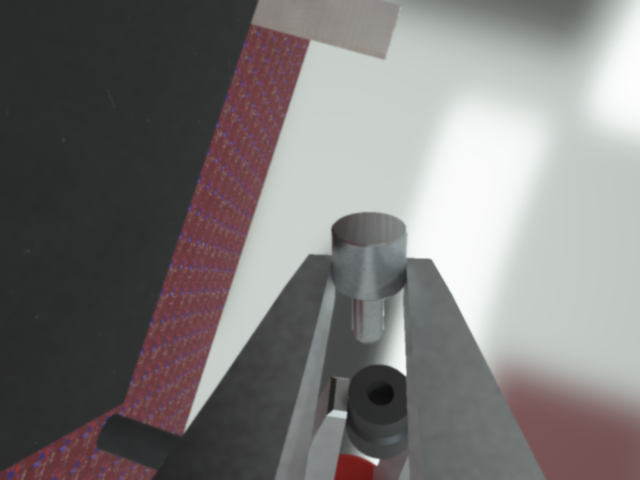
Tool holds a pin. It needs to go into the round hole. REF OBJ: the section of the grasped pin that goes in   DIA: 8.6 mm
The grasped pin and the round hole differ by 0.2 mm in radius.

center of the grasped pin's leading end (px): (367, 339)
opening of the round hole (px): (380, 392)
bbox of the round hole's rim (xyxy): [367, 380, 394, 405]
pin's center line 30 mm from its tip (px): (369, 248)
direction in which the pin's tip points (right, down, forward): [0.04, 0.88, 0.47]
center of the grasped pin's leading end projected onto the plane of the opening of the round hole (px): (367, 392)
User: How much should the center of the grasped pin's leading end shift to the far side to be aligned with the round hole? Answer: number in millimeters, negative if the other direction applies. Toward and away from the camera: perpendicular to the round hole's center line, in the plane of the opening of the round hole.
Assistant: -0.1
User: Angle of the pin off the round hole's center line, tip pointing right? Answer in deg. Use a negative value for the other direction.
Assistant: 0
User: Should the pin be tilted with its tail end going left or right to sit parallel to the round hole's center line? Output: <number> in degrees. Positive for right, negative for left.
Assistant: 0
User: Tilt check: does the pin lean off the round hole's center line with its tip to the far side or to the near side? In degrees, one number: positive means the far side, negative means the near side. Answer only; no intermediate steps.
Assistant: -14
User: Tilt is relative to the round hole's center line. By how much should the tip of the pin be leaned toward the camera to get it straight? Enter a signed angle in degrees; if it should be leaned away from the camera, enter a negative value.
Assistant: -14°
